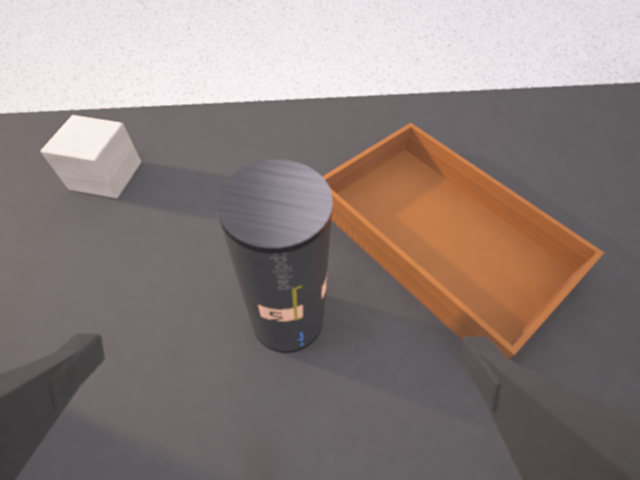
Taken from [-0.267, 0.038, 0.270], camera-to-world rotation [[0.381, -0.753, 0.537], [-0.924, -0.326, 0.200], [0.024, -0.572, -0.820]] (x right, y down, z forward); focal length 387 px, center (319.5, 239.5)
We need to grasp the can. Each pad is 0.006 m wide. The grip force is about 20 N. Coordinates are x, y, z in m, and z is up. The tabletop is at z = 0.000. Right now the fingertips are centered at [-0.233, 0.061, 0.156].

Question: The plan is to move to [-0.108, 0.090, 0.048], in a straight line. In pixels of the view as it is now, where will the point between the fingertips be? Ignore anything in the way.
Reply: [330, 226]

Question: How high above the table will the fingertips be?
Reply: 0.048 m

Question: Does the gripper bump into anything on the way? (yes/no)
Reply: yes

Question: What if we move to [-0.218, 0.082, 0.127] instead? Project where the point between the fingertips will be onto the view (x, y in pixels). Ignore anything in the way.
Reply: [255, 316]

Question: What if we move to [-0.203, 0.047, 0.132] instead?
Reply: [352, 313]

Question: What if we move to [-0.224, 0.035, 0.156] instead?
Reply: [375, 353]

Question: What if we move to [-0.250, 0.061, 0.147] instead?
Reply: [261, 408]

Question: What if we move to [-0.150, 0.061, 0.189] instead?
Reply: [382, 99]

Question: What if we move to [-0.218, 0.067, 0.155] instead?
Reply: [287, 299]

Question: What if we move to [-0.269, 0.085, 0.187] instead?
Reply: [88, 410]

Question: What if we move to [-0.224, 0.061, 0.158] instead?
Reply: [297, 317]
